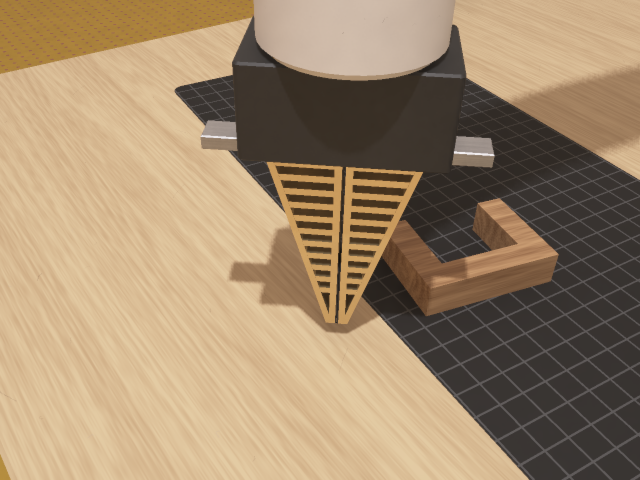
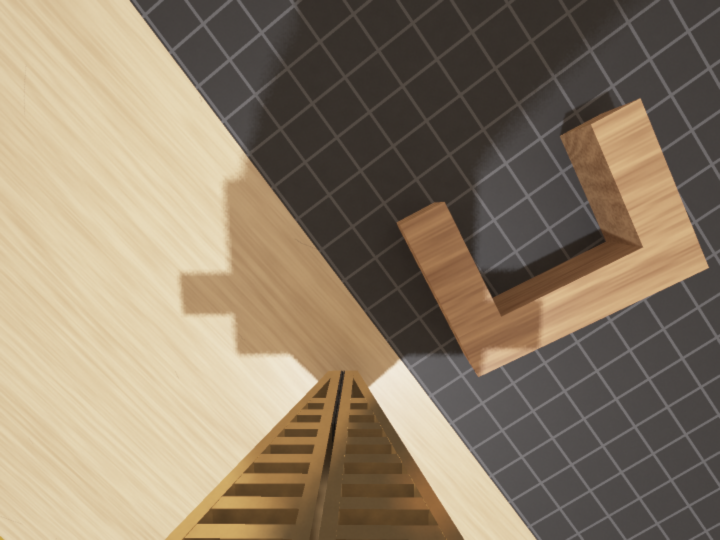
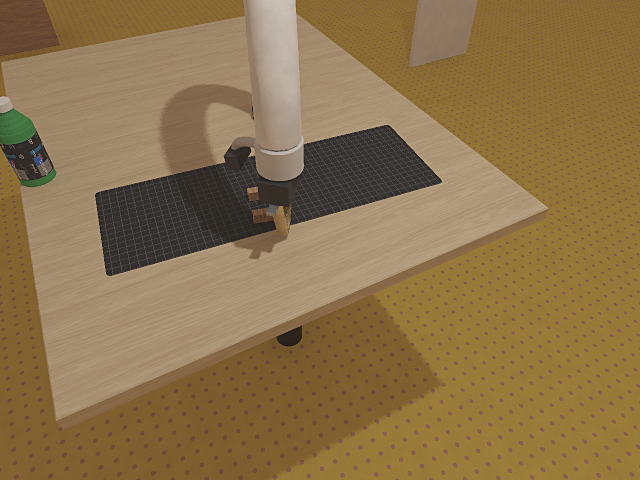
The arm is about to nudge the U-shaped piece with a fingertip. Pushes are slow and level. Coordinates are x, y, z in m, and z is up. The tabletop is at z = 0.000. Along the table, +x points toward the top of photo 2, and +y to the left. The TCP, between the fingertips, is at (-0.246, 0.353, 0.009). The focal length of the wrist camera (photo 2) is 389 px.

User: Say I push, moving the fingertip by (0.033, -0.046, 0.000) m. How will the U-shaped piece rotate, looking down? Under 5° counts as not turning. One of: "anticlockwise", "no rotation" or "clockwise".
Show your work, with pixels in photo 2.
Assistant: The push goes from (343, 393) to (486, 300).
In photo 2, it goes mostly right.
The center of mass is at (548, 259).
The push's line passes through the center of mass.
Pushing right, through the center of mass, slides it with almost no turn.
Answer: no rotation
